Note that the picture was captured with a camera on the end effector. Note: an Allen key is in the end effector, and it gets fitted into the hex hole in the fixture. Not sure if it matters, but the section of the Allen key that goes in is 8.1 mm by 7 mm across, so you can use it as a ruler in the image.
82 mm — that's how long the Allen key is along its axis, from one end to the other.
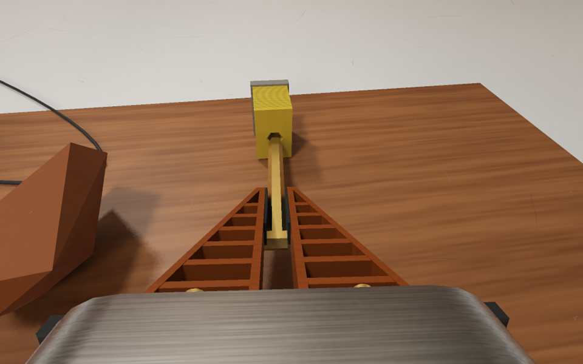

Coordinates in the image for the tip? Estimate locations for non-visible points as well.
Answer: (275, 142)
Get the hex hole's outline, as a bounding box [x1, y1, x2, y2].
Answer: [268, 133, 281, 143]
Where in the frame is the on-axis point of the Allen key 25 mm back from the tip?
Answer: (275, 165)
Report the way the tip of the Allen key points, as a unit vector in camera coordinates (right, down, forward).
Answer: [-0.04, -0.60, 0.80]
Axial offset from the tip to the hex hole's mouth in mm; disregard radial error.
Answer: 3 mm
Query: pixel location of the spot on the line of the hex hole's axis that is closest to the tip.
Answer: (275, 141)
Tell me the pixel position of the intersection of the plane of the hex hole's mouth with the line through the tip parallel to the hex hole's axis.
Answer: (274, 139)
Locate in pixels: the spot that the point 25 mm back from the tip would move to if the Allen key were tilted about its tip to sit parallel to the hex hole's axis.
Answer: (279, 169)
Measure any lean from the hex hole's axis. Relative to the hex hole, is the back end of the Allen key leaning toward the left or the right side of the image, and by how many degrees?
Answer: Toward the left side, 3.4 degrees
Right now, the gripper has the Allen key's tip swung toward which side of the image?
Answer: Right
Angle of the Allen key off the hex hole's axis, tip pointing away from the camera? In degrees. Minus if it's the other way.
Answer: 6.4
